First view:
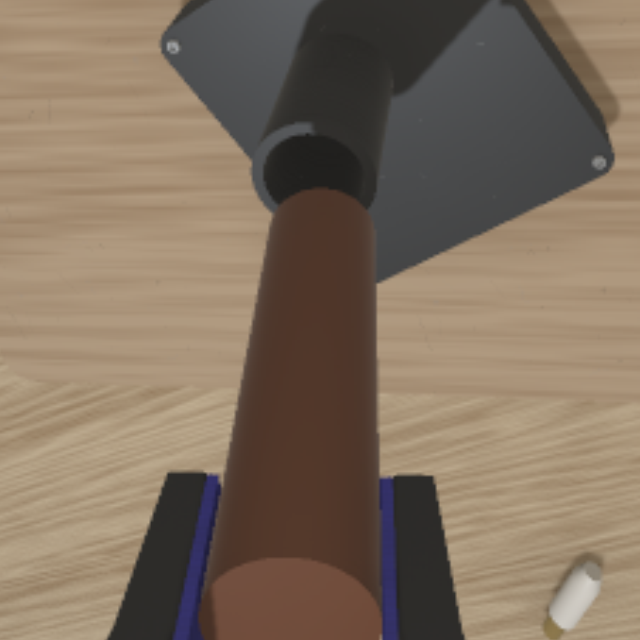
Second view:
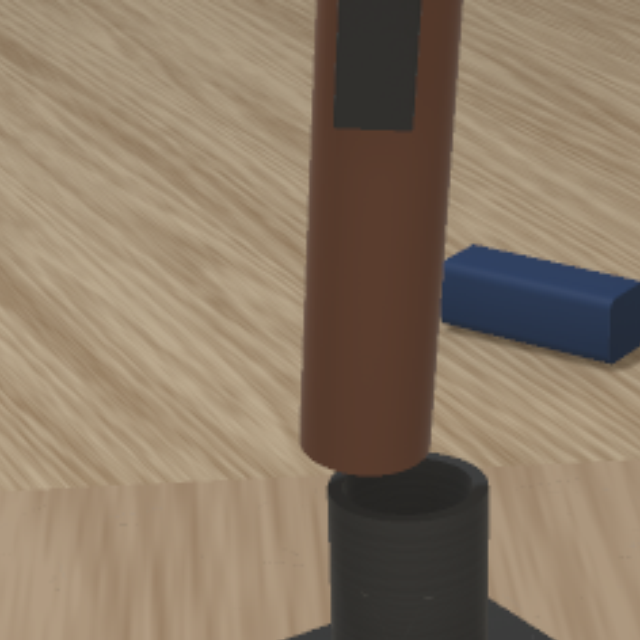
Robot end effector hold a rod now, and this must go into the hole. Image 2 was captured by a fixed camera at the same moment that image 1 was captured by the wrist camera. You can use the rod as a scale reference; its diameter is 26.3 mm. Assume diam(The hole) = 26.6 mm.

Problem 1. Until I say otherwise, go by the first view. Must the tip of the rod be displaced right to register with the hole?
no
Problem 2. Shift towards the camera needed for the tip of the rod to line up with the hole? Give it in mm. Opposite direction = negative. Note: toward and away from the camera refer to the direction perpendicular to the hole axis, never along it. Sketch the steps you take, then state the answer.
The first view: leading end at (321, 234), hole at (313, 178)
The second view: leading end at (364, 441), hole at (407, 485)
Let g be the gap along the axis, d the offset away from the first view's camera, and s the offset to the right in the first view
s ≈ 5.5 mm
In the first view it looks 12.7 mm out along the axis: 0.58 g + 0.82 d - 0.02 s = 12.7
In the second view it looks 9.0 mm out along the axis: 0.9 g + 0.1 d - 0.42 s = 9.0
Solving: g = 11.8 mm, d = 7.3 mm
Answer: +7.3
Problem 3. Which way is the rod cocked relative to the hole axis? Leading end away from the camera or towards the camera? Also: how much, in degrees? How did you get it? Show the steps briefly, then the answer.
If it were straight, the rod would be seen about 39° from end-on
It's seen about 34° from end-on
Its tail end leans 39 - 34 = 5° towards the camera, so its leading end points away from the camera
Answer: away, 5°
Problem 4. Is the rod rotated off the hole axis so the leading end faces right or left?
left
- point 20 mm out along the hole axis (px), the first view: (300, 226)
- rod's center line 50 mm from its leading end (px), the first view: (310, 381)
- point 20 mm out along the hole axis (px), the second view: (406, 395)
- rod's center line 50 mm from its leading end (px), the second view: (377, 212)
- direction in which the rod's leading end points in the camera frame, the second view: [-0.02, 0.81, 0.58]
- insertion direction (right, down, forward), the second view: [0.04, 0.87, 0.49]
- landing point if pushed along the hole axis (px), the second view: (365, 494)
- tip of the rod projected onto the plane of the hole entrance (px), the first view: (328, 206)
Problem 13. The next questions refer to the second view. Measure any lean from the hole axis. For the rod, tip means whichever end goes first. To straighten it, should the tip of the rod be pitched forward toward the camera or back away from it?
The tip should be pitched forward toward the camera.
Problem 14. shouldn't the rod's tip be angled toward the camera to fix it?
yes
